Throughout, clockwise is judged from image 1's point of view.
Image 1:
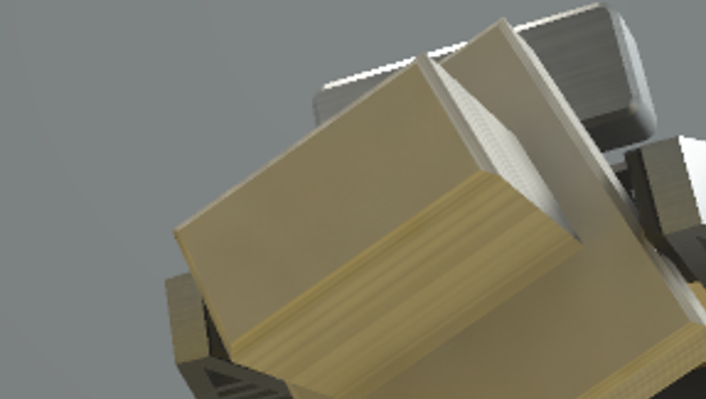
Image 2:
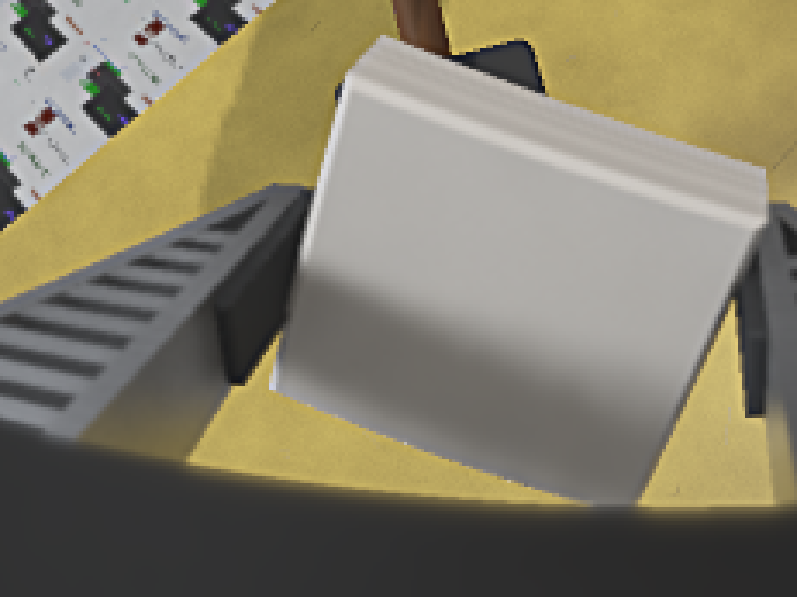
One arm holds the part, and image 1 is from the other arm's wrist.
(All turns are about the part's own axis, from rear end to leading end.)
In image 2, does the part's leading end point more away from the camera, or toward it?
Away
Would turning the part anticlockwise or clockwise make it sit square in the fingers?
Clockwise
